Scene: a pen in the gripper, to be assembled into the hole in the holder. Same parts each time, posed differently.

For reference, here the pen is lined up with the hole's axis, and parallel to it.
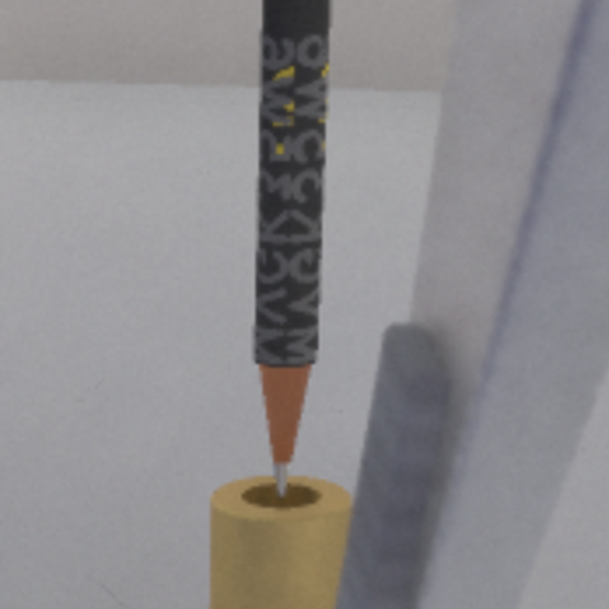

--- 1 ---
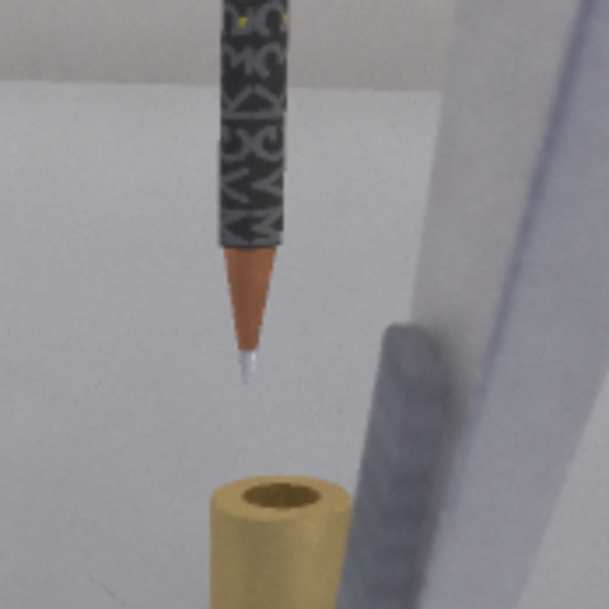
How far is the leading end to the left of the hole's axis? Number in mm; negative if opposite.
5.1
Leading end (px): (246, 383)

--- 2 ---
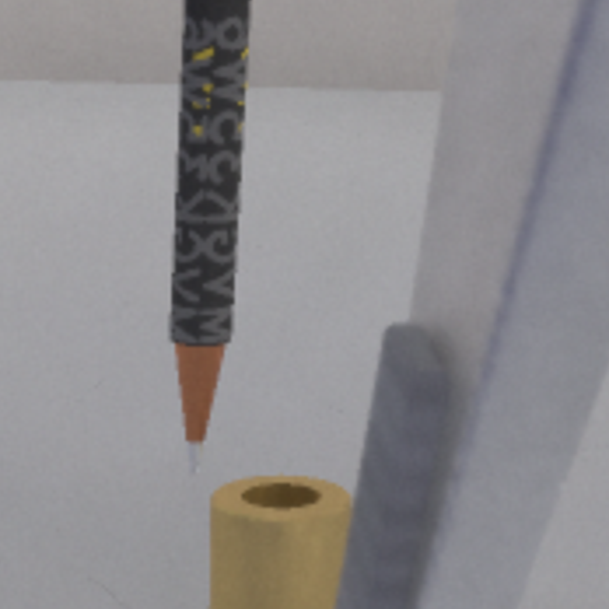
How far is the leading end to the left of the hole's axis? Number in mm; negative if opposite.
12.3
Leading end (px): (193, 472)

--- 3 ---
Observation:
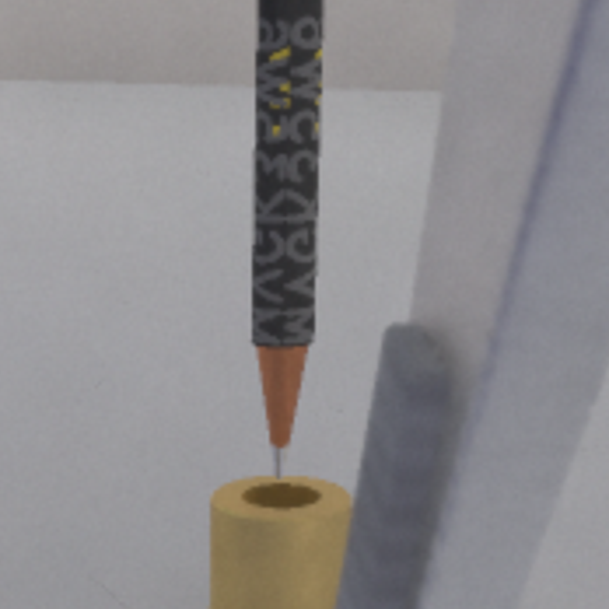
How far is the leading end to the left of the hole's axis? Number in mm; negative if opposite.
0.4
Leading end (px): (279, 478)

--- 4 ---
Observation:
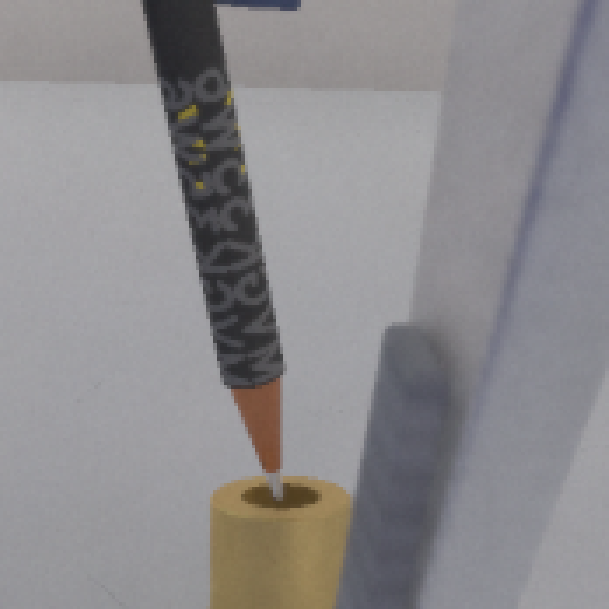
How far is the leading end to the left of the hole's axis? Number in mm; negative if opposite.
0.3
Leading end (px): (278, 498)

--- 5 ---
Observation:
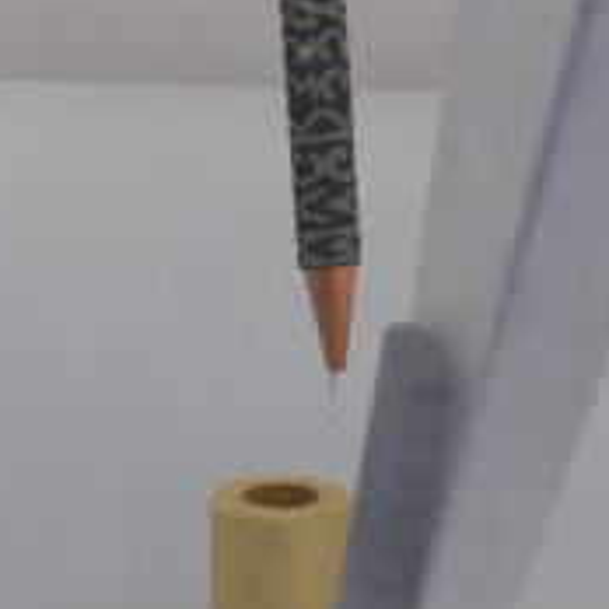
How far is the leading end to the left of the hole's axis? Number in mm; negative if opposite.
-7.5
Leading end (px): (339, 405)

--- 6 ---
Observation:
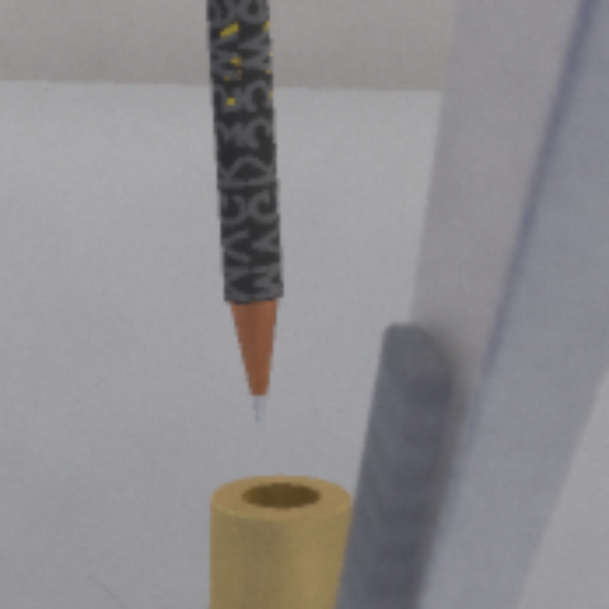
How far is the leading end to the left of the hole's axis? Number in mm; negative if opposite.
3.2
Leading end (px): (261, 424)

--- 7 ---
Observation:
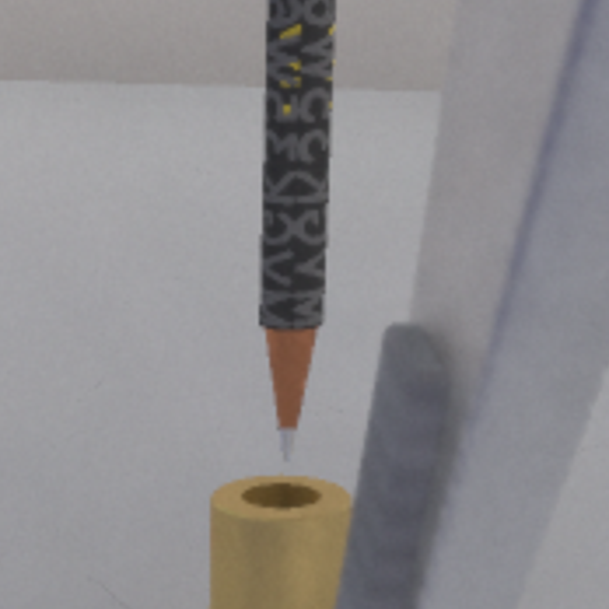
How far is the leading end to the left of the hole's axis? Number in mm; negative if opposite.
-0.6
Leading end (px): (287, 460)
